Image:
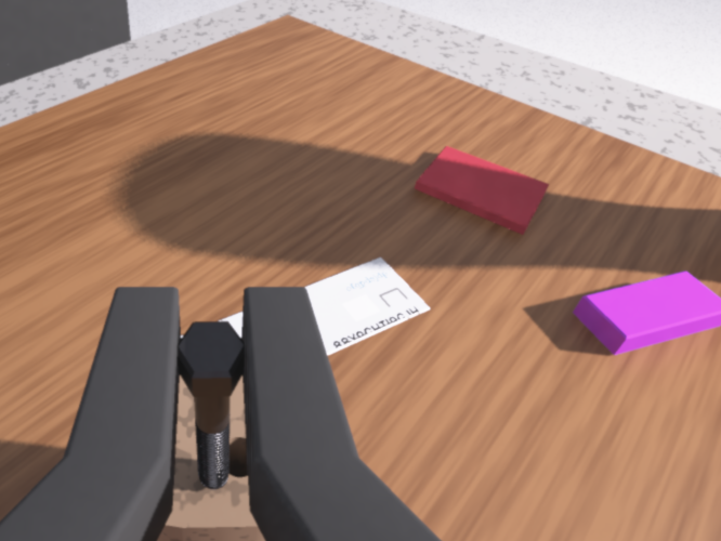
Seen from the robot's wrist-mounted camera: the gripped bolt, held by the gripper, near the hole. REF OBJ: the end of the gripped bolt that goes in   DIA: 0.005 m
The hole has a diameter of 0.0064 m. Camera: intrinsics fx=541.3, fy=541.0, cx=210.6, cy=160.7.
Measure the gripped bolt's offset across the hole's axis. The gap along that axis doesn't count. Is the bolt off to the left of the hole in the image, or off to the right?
It's off to the left.
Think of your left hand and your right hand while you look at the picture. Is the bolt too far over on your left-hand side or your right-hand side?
It's too far over on the left-hand side.
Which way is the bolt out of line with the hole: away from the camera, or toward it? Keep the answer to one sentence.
It is out of line toward the camera.
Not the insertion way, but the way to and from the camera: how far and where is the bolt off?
3.4 mm too close to the camera
